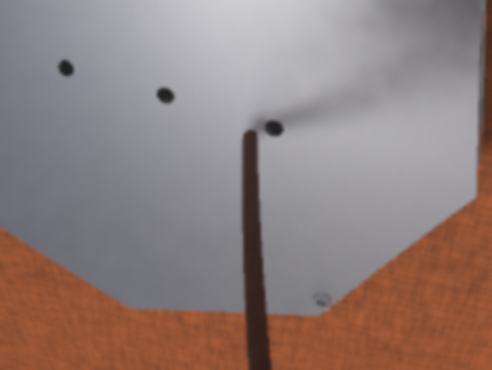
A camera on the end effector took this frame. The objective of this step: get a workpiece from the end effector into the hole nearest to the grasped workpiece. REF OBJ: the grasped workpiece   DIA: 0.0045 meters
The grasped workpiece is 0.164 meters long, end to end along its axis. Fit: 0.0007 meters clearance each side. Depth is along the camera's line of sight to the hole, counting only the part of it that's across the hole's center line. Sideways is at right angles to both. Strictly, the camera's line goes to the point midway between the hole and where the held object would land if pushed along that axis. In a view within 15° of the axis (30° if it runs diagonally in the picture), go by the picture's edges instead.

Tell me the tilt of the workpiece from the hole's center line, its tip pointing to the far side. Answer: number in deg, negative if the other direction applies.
15

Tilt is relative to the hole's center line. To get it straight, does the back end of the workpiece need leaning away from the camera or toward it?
Away from the camera

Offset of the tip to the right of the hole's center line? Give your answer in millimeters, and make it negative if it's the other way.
-5

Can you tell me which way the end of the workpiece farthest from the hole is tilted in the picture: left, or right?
Right

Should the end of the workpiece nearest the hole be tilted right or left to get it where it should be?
right
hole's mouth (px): [273, 128]
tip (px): [250, 136]
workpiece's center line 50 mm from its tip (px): [252, 236]
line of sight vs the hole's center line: 37°
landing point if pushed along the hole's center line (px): [254, 129]
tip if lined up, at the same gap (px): [269, 136]
